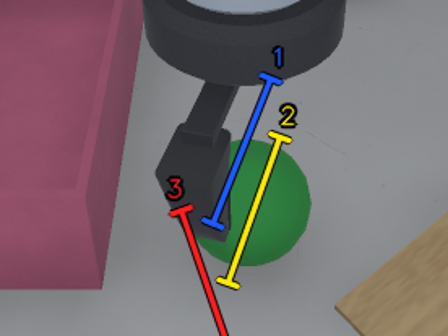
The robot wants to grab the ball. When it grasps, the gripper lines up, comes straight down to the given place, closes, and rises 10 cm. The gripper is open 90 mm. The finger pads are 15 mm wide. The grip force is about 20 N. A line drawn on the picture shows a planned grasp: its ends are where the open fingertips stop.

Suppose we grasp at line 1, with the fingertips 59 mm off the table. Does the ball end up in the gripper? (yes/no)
no
